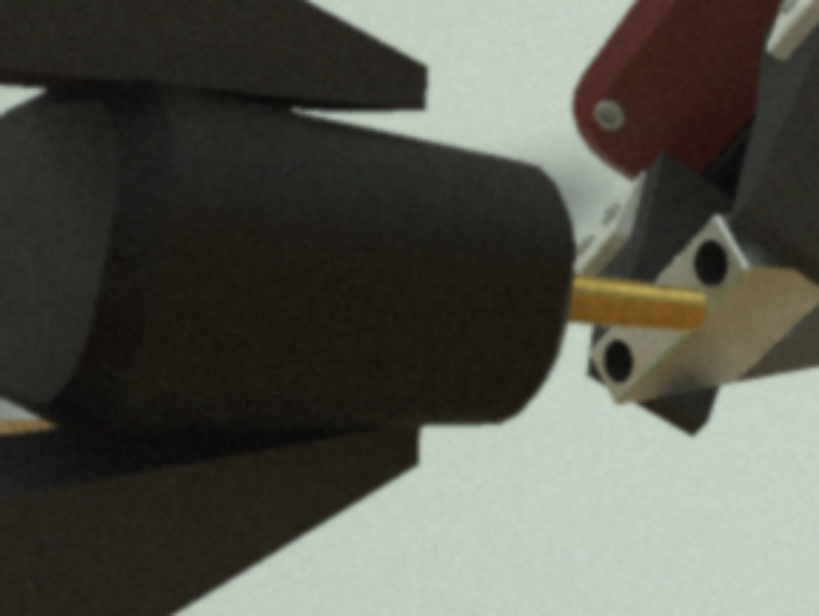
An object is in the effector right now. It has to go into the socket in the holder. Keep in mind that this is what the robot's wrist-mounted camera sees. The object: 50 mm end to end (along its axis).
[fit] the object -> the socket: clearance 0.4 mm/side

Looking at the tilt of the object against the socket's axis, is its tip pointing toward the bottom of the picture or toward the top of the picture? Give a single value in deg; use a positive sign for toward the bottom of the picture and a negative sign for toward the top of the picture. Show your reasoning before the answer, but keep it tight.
Tip at (633, 301)
30 mm back along its center line: (338, 272)
If it were straight, that would be at (340, 325)
The difference has a component of 53.6 px toward the top of the picture
At about 12.39 px/mm, that's 53.6 / 12.39 = 4.3 mm
Its tail end leans asin(4.3 / 30) = 8° that way, so its tip points toward the bottom of the picture
=> 8
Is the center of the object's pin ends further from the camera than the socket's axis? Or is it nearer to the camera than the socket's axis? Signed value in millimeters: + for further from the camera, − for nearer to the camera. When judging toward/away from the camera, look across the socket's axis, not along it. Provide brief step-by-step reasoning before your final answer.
Tip at (633, 301), socket at (662, 314)
Gap along the axis ≈ 6.8 mm
Pushed straight in, it lands at (681, 297)
Its miss has a component of 19.7 px nearer to the camera
Scale that way ≈ 6.29 px/mm
Offset = 19.7 / 6.29 = 3.1 mm
=> -3.1
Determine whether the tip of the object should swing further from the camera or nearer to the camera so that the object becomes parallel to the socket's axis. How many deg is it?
Further, 1°
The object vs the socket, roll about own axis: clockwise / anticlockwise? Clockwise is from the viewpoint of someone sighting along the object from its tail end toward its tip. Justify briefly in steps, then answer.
Across its tip, its midline runs from (630, 321) to (636, 281)
Matched to the socket, that would run from (639, 317) to (627, 285)
So it's rolled about 41° clockwise
=> Clockwise
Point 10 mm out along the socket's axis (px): (590, 321)
